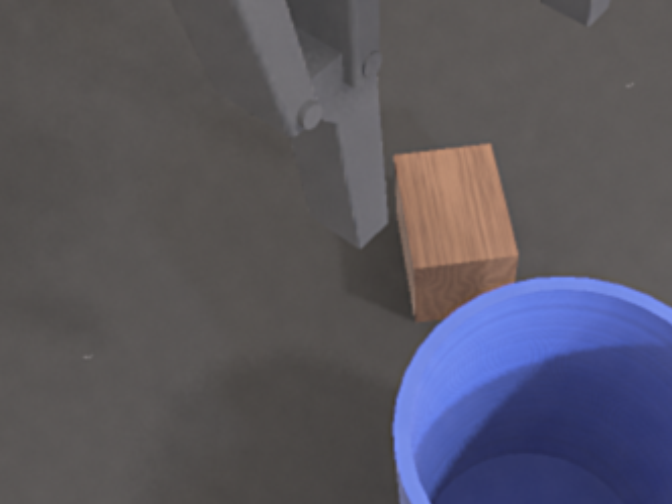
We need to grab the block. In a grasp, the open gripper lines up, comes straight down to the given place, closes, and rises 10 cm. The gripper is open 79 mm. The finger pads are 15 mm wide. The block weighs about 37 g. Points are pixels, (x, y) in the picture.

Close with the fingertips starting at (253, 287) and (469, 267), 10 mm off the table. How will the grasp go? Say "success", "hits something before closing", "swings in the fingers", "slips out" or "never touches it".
hits something before closing
